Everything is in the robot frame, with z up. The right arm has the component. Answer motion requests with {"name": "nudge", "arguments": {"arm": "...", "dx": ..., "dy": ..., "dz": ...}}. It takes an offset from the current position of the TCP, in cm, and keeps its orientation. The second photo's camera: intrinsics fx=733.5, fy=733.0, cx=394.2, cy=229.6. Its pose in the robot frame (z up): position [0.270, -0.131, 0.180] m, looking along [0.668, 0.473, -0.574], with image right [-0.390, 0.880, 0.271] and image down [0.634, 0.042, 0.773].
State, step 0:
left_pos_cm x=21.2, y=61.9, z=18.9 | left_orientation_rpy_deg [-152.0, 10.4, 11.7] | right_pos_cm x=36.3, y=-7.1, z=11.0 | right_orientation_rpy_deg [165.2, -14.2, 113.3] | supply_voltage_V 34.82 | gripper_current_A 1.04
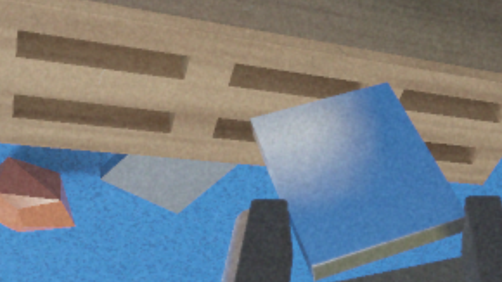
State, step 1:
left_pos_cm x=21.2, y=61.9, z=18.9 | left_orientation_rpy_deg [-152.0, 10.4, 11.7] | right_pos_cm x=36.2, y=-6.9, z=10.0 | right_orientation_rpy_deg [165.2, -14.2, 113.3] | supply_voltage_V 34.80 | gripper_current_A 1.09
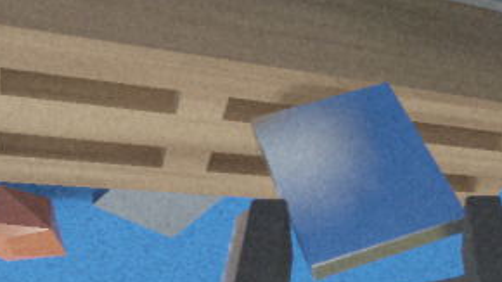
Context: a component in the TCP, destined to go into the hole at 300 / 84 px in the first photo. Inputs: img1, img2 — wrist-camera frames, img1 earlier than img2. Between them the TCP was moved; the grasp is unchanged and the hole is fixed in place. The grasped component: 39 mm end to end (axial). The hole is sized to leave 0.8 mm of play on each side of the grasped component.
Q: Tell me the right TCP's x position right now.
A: 36.2
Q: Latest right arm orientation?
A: [165.2, -14.2, 113.3]
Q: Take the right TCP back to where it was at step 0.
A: {"name": "nudge", "arguments": {"arm": "right", "dx": 0.1, "dy": -0.2, "dz": 1.0}}
